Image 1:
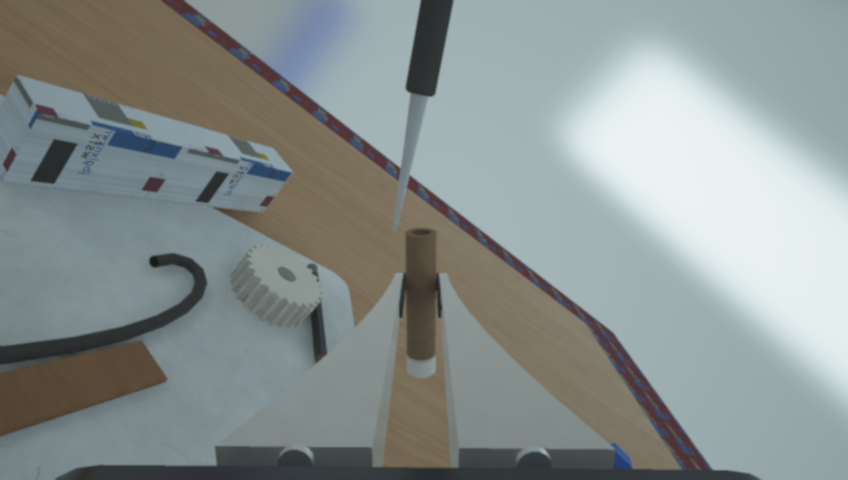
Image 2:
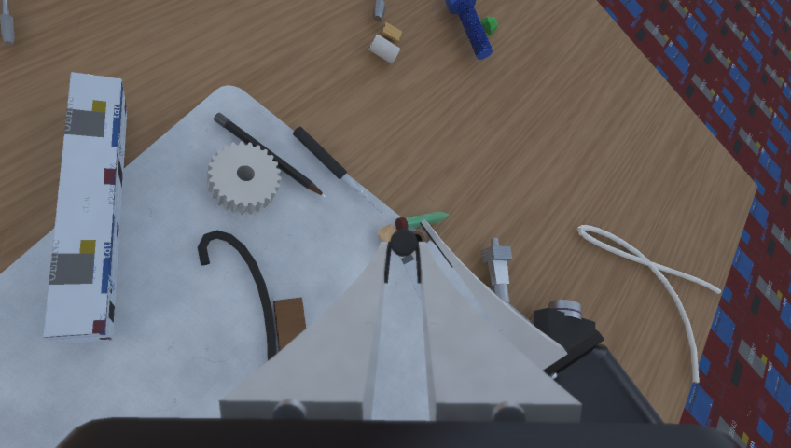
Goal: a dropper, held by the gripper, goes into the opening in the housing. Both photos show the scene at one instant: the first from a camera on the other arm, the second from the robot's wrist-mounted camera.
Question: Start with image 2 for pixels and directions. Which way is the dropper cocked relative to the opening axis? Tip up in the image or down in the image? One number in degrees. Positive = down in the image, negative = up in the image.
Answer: 7

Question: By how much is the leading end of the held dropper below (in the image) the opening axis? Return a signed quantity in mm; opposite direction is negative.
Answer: 4.9

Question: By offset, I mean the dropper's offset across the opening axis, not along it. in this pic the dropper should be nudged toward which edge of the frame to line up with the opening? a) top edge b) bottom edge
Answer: a

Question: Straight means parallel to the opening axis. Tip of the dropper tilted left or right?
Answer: Left

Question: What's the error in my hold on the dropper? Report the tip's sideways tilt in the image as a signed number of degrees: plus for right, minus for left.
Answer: -9°
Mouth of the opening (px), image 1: (420, 232)
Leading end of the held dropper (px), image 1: (394, 230)
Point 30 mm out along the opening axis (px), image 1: (420, 146)
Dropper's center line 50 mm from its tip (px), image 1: (421, 86)
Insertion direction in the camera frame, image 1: [0.00, 0.95, 0.31]
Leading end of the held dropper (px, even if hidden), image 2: (402, 248)
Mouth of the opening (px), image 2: (415, 240)
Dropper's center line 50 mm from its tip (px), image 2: (402, 246)
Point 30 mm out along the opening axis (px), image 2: (409, 244)
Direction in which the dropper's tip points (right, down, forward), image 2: [0.00, 0.07, 1.00]
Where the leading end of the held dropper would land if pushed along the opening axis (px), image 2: (402, 248)
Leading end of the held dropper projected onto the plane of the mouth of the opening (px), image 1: (394, 231)

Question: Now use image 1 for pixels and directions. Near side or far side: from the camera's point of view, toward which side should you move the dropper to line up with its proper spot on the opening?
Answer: Near side

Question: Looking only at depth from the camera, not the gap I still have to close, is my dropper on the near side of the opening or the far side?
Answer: It's on the far side.
